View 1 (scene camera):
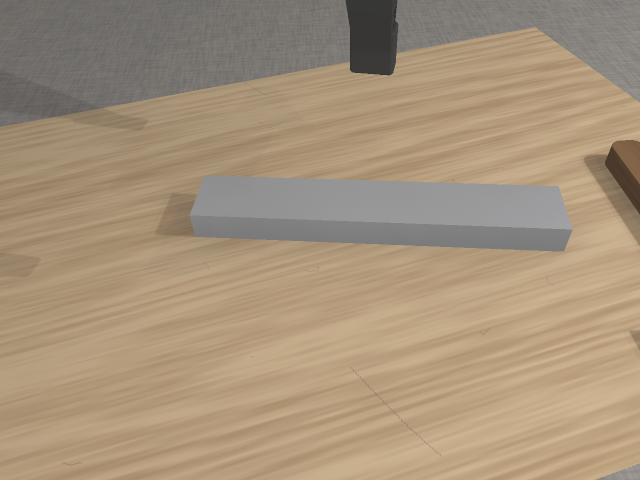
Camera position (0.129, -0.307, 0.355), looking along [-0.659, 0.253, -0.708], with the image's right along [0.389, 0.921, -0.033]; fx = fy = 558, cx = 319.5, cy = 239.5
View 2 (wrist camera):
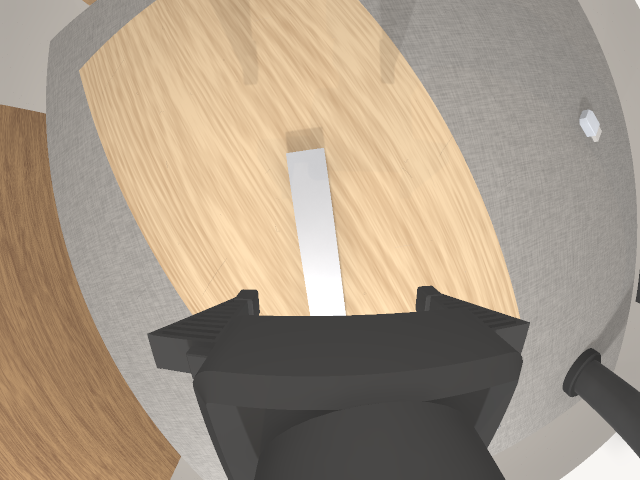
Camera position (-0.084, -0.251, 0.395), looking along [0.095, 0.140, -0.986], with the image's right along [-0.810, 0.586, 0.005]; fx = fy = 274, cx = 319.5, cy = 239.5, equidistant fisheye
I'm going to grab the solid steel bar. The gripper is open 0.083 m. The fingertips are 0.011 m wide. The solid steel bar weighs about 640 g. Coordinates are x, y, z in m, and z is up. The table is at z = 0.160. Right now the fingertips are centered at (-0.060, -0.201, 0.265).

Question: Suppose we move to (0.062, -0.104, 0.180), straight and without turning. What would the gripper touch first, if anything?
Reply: Nothing
